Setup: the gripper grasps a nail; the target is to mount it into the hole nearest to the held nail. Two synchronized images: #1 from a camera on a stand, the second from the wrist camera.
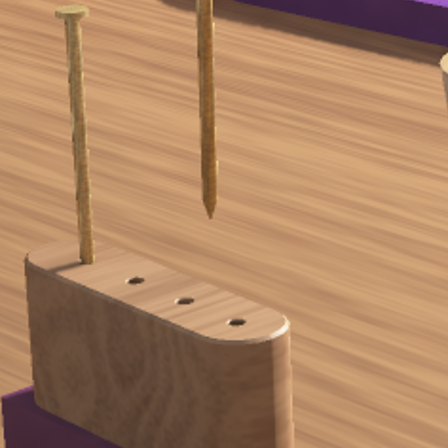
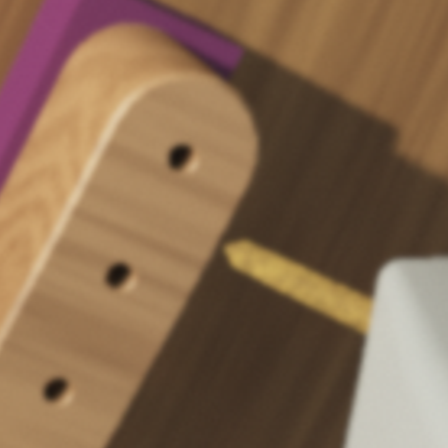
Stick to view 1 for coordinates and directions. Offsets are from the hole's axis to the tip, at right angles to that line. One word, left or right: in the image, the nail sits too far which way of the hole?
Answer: left

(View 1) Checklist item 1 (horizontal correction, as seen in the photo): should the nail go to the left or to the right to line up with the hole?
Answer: Right

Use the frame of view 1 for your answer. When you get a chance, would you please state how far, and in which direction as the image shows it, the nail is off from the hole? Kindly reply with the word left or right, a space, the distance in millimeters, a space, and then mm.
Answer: left 3.1 mm

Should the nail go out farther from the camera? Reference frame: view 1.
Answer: No

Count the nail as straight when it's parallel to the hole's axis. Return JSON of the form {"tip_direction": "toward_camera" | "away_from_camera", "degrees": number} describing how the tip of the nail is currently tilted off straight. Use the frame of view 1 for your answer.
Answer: {"tip_direction": "away_from_camera", "degrees": 11}

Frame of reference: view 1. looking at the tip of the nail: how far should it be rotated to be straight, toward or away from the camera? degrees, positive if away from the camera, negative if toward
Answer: -11°
